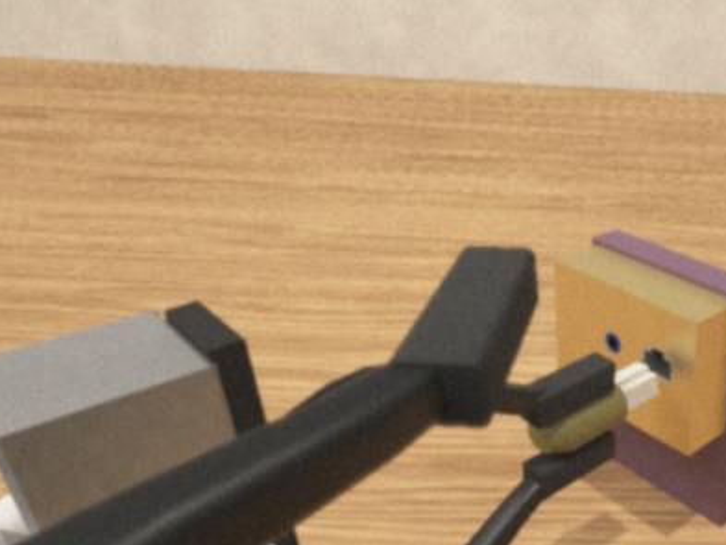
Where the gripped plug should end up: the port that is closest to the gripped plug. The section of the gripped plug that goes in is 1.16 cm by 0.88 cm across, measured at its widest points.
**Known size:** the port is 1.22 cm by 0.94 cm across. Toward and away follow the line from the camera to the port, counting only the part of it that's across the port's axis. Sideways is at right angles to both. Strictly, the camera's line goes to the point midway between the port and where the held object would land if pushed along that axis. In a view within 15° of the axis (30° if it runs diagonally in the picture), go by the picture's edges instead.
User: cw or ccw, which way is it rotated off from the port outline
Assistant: ccw
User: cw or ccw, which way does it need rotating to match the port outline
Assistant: cw
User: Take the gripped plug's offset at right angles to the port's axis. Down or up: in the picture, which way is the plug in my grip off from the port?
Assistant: down
